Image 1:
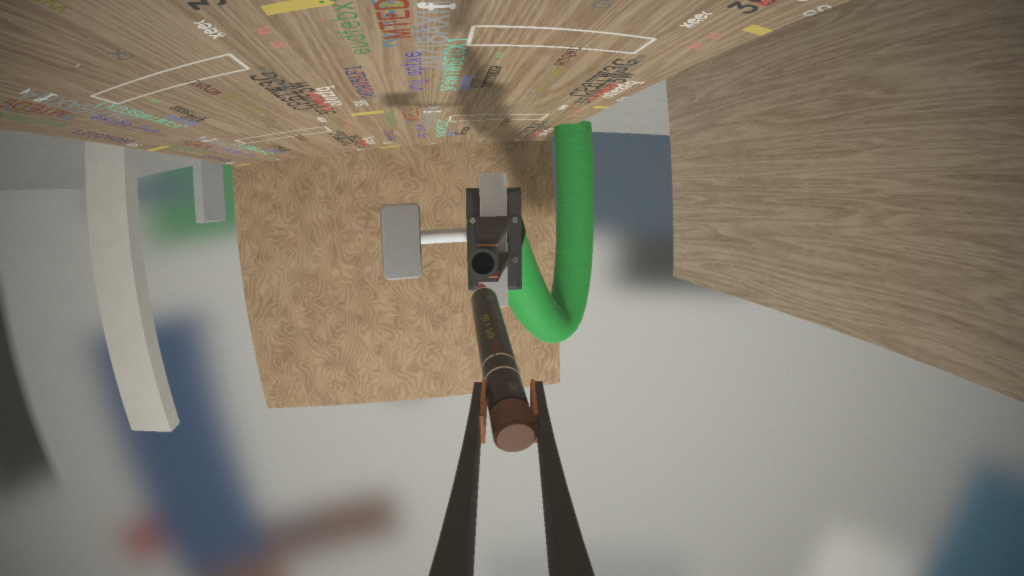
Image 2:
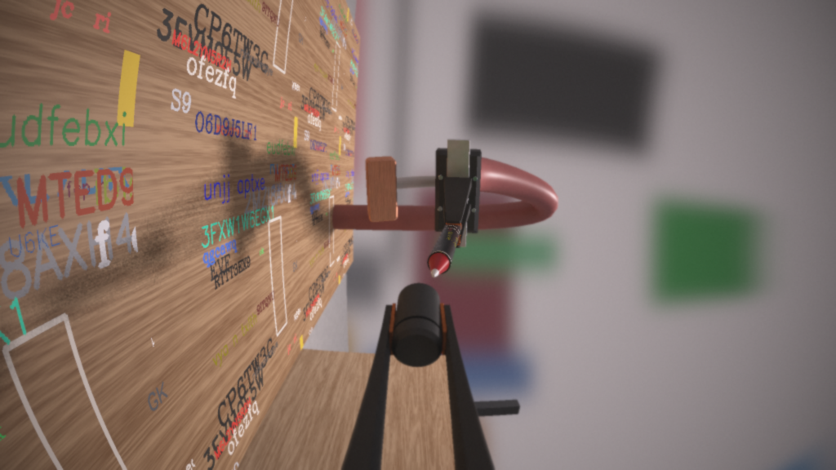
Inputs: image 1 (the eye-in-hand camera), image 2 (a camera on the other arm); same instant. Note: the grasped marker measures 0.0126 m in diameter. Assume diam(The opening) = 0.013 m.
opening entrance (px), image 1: (482, 263)
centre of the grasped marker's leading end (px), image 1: (480, 283)
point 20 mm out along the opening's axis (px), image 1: (480, 270)
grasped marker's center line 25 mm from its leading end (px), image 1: (484, 302)
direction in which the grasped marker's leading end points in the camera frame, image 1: [-0.15, -0.37, 0.92]
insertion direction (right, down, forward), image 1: [-0.01, -0.23, 0.97]
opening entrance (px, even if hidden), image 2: (418, 301)
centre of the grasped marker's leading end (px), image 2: (433, 276)
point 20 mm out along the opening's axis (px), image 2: (419, 278)
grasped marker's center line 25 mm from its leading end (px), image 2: (439, 260)
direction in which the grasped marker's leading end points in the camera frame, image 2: [-0.18, 0.22, -0.96]
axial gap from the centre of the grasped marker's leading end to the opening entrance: 22.1 mm
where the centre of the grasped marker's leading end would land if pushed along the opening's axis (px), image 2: (434, 300)
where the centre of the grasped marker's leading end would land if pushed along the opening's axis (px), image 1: (482, 274)
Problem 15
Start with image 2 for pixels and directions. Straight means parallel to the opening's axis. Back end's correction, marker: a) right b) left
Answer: b
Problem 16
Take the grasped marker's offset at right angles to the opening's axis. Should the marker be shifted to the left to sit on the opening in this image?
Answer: Yes
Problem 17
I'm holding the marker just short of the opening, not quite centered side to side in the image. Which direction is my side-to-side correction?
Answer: Leftward.
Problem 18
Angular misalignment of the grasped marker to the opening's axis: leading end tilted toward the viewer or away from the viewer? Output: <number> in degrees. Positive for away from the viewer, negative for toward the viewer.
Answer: -8
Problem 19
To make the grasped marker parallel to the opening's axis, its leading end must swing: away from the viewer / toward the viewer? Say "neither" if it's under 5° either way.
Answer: away
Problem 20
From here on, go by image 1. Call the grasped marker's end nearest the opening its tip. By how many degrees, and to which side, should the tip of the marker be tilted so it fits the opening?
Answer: 8° to the right
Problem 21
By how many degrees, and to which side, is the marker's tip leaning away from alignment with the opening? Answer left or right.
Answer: 8 degrees, left
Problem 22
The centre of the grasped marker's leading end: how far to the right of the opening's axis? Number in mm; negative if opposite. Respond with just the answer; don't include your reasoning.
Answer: -0.3
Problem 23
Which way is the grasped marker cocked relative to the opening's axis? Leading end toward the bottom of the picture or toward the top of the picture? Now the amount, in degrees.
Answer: 9° up
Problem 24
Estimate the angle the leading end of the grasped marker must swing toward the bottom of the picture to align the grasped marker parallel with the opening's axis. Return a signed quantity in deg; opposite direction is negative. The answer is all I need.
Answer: +9
